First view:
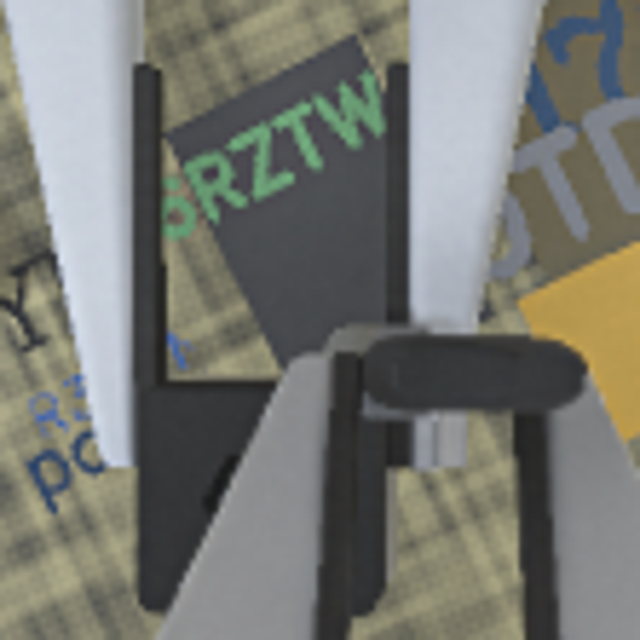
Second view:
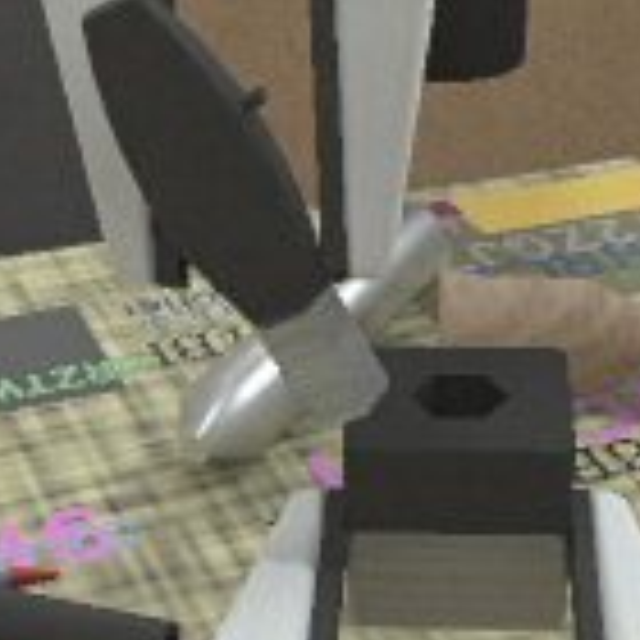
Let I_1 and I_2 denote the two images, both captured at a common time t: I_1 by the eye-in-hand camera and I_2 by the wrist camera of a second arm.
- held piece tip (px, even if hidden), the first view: [357, 371]
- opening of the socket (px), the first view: [255, 502]
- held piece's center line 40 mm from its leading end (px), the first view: [539, 375]
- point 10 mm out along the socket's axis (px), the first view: [238, 515]
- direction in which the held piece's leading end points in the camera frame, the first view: [-0.34, -0.03, 0.94]
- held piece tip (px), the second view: [348, 400]
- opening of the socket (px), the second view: [459, 395]
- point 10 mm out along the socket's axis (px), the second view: [460, 309]
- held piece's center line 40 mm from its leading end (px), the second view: [125, 27]
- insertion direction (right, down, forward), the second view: [-0.01, 0.83, 0.56]
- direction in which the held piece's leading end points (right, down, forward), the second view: [0.43, 0.73, 0.54]
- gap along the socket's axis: 6.7 mm
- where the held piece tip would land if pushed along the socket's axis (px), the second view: [350, 460]
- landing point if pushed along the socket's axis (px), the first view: [364, 367]
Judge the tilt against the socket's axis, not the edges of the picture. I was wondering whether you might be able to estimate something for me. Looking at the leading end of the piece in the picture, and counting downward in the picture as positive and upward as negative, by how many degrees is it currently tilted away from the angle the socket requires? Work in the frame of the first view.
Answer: +3°
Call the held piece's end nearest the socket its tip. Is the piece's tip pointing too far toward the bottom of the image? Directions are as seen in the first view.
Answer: Yes
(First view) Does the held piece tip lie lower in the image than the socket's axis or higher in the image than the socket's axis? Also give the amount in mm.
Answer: higher, 13.1 mm
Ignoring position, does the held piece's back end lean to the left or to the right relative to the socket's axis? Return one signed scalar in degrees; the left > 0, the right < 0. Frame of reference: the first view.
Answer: -26
